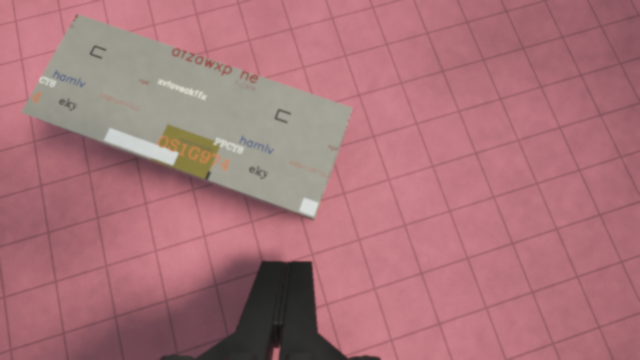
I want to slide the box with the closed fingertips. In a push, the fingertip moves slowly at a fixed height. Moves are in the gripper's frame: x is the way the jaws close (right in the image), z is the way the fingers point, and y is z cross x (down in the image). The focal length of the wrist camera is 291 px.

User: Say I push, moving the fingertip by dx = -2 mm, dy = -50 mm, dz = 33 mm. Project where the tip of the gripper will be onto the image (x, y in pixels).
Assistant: (285, 109)

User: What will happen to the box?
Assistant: It slides, and turns counterclockwise by about 40° (seen from above).

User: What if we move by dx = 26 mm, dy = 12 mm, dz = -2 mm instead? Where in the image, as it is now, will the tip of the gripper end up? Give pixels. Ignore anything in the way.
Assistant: (360, 302)
